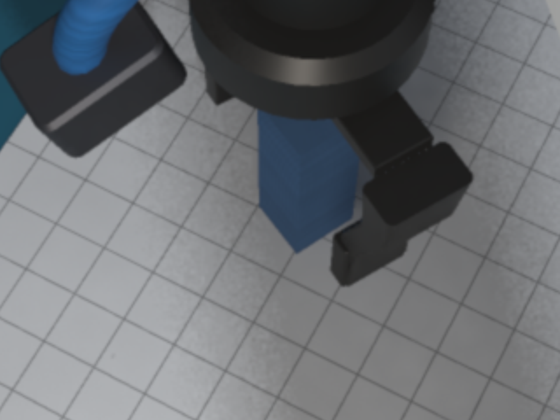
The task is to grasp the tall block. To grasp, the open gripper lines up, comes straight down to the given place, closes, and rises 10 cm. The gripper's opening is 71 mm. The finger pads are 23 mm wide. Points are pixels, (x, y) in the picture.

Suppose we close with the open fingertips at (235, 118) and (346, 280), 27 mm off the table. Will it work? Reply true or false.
true
